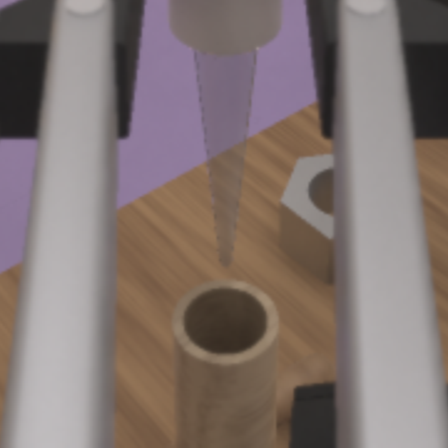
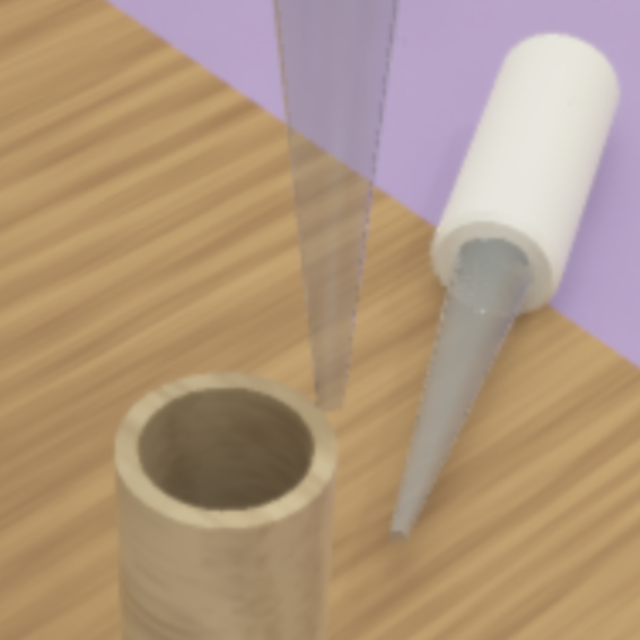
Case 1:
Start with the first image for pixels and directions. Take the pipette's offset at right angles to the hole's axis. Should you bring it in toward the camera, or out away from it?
In toward the camera
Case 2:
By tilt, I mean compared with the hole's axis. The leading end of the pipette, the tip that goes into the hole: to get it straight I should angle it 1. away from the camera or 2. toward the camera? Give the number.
2
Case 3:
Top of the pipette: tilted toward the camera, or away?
Toward
